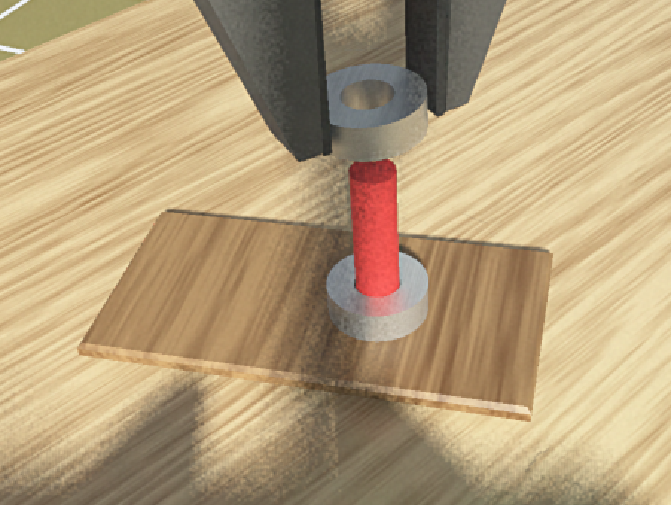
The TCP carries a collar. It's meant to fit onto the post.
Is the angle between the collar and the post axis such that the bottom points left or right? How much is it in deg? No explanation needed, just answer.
2 degrees right

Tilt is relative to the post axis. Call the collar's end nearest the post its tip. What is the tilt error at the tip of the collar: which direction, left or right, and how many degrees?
Right, 2°

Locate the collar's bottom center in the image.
(370, 128)

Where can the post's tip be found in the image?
(372, 170)

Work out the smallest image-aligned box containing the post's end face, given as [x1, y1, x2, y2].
[348, 156, 396, 184]

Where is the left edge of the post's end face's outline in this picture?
(348, 171)

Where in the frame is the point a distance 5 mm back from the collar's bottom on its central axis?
(368, 106)

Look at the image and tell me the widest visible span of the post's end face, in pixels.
48

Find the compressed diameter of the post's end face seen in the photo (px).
27

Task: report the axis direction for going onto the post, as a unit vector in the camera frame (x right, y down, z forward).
[0.07, 0.74, 0.66]

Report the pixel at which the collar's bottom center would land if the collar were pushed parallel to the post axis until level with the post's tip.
(372, 169)

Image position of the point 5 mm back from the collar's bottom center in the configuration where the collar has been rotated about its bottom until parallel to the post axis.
(369, 105)
